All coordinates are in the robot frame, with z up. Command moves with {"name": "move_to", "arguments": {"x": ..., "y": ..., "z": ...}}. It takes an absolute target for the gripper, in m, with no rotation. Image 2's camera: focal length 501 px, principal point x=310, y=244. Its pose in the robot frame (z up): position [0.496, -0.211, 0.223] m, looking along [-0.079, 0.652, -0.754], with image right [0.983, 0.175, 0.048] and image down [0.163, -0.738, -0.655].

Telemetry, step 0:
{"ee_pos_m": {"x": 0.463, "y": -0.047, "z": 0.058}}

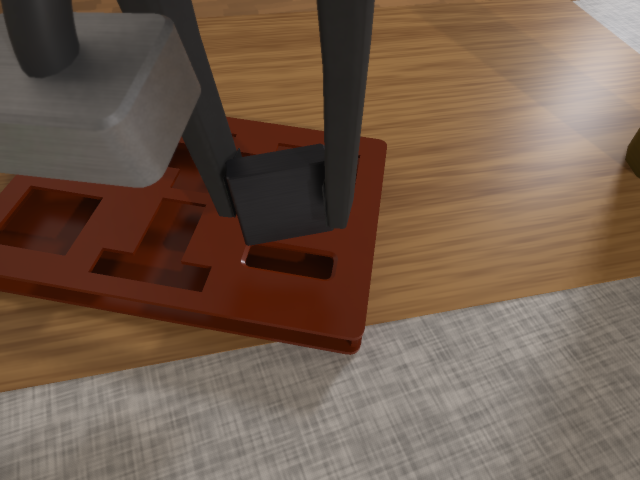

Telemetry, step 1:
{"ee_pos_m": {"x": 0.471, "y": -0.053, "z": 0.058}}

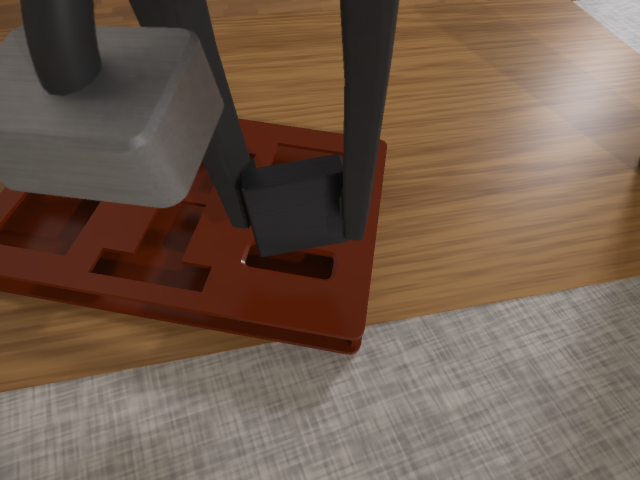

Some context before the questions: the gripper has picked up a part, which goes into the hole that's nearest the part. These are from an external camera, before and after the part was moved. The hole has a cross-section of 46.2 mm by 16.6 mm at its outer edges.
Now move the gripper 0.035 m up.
{"name": "move_to", "arguments": {"x": 0.471, "y": -0.053, "z": 0.093}}
